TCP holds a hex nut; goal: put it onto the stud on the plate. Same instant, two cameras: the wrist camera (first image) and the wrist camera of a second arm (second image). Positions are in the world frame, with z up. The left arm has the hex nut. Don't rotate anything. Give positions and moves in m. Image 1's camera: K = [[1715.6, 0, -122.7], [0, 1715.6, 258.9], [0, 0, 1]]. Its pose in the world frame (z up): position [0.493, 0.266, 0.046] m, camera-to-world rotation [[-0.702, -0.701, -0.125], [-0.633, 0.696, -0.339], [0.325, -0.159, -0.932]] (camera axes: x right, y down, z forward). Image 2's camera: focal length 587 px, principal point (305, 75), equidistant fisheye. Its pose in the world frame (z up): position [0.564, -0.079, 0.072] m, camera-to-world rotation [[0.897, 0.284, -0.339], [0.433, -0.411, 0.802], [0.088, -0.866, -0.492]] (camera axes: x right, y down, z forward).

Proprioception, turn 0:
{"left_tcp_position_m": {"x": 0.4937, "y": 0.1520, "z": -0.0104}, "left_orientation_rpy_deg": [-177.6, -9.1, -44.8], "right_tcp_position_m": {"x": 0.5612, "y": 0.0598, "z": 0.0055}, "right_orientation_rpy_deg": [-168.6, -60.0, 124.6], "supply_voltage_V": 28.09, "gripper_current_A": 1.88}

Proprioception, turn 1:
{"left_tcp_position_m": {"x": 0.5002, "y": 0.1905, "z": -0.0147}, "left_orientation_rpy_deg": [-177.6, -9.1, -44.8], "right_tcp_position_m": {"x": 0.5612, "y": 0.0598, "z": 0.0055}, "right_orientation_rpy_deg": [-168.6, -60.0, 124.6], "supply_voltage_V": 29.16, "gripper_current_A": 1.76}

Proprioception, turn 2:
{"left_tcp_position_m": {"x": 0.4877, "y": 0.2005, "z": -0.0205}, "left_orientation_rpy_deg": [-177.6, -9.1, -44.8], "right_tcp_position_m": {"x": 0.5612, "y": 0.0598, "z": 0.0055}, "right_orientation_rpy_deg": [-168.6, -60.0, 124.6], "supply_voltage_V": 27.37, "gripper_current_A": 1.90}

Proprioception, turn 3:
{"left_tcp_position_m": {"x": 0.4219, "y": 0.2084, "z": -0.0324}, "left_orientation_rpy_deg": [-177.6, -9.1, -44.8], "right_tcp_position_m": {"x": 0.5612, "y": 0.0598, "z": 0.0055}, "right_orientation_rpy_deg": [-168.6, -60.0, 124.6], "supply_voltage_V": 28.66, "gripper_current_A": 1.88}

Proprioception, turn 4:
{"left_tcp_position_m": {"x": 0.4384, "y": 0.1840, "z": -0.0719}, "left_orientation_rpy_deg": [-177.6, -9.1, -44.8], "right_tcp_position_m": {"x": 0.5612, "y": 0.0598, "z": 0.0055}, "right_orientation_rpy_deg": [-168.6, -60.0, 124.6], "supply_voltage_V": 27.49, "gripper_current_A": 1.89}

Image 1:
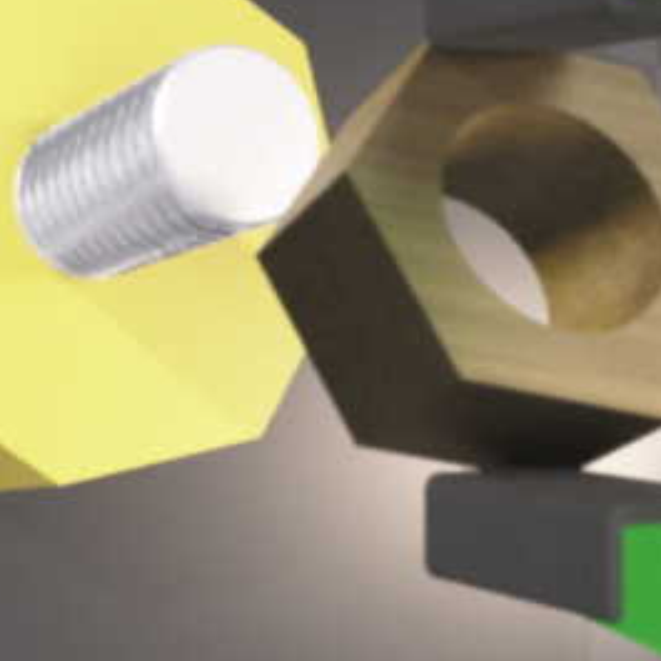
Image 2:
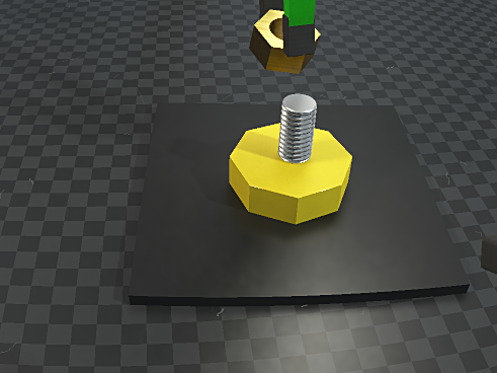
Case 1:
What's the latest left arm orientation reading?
[-177.6, -9.1, -44.8]
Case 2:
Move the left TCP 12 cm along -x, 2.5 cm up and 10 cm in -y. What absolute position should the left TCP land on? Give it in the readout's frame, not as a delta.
{"x": 0.3184, "y": 0.0840, "z": -0.0469}
